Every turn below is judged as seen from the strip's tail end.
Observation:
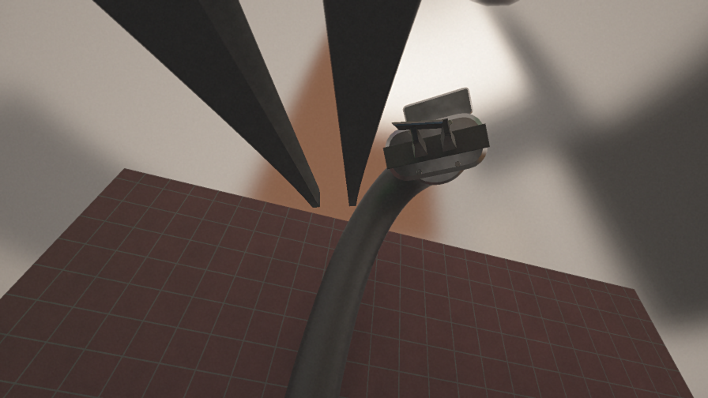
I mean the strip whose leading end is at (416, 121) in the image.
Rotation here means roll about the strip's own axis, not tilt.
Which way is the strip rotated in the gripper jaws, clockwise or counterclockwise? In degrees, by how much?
counterclockwise, 11 deg
